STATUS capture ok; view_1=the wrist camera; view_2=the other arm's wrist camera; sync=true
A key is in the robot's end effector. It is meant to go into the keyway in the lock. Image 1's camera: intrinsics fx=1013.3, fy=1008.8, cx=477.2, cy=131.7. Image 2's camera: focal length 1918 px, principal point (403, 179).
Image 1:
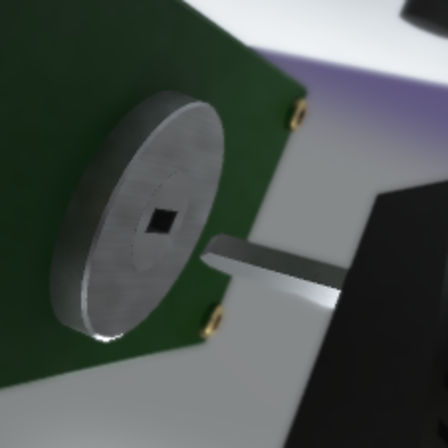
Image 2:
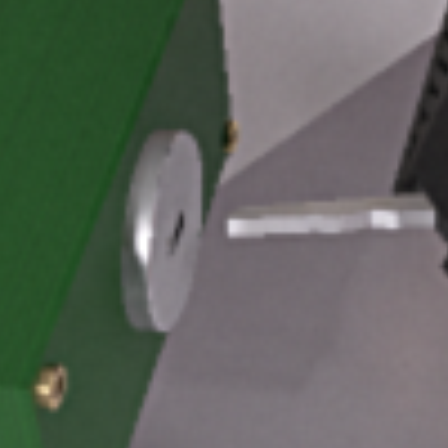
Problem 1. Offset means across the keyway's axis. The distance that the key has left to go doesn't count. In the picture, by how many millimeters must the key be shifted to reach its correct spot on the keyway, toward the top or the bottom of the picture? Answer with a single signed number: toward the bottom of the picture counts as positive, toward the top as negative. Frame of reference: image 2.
+1.9 mm
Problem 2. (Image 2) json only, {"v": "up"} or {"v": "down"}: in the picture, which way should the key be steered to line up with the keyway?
{"v": "down"}
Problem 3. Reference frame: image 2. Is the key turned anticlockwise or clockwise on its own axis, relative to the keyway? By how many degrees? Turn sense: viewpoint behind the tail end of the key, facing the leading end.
Clockwise, 23 degrees
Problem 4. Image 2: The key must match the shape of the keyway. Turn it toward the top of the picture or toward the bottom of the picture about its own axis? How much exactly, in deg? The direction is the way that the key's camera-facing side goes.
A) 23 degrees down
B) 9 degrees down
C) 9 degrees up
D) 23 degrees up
A
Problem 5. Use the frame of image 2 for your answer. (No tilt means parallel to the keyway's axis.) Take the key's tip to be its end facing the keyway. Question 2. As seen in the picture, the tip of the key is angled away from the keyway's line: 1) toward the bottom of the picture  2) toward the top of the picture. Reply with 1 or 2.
1
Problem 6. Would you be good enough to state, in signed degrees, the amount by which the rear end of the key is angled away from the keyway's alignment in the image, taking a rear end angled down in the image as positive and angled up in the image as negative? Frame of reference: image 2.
-10°
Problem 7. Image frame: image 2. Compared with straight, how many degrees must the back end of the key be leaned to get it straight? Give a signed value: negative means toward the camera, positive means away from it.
-21°
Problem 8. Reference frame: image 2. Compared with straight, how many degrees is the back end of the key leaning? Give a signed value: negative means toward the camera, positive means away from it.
+21°
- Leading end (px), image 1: (209, 252)
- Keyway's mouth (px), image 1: (161, 221)
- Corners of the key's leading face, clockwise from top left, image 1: (211, 238), (219, 247), (208, 265), (199, 257)
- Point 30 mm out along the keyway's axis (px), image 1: (391, 313)
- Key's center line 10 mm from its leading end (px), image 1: (276, 271)
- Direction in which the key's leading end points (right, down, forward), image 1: [-0.87, -0.16, 0.46]
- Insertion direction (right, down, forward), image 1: [-0.93, -0.35, 0.12]
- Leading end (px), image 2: (227, 224)
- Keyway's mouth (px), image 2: (177, 231)
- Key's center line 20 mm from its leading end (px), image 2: (356, 215)
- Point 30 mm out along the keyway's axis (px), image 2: (372, 252)
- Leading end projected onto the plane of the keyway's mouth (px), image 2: (179, 219)
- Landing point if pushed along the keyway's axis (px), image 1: (153, 229)
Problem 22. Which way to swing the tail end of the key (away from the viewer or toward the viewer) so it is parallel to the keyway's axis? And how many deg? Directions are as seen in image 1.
Away, 22 degrees
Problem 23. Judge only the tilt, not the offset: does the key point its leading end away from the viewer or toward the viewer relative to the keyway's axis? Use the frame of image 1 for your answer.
Away
